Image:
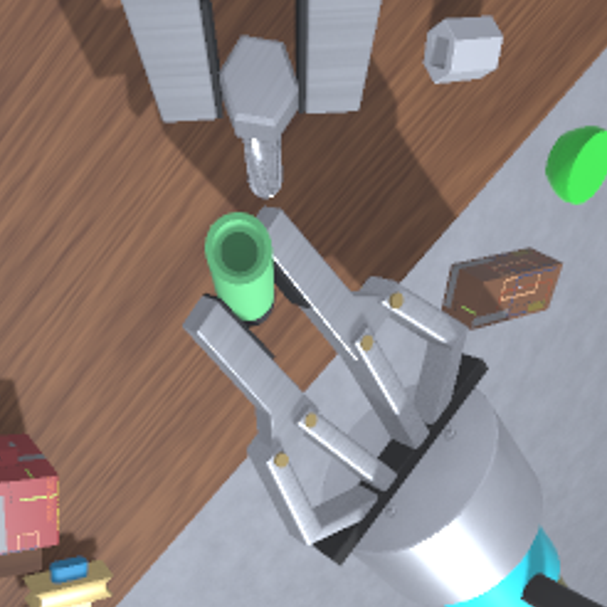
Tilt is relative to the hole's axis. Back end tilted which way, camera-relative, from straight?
Toward the camera.
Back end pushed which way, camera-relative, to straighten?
Away from the camera.
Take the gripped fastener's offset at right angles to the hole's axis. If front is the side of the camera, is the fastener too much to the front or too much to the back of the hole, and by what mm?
Too much to the back, 12.9 mm.
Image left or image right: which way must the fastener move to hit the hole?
Image left
